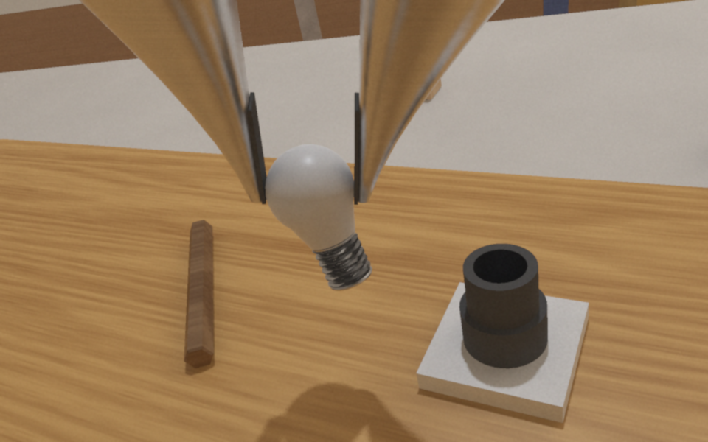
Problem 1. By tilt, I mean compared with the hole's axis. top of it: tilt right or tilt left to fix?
right
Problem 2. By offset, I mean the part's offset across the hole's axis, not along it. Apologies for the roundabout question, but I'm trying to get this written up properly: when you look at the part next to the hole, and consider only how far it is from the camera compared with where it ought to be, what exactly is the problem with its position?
It's too close to the camera
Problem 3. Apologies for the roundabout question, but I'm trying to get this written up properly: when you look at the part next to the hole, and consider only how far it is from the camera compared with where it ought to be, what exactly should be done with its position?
Move it farther from the camera
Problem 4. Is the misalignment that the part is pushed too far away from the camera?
No
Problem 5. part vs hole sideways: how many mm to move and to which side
36.8 mm, right
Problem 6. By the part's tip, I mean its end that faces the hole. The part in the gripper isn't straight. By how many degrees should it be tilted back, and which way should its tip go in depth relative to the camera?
13.9°, tip away from the camera
